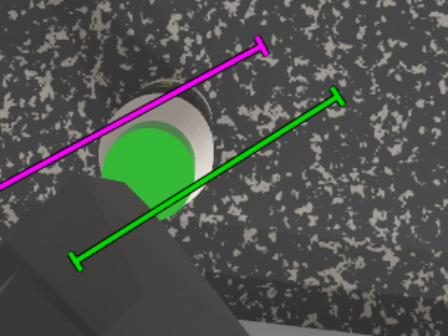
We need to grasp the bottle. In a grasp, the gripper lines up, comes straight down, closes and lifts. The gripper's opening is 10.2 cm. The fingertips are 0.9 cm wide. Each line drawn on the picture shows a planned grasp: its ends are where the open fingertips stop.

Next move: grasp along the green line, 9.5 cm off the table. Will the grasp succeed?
No.
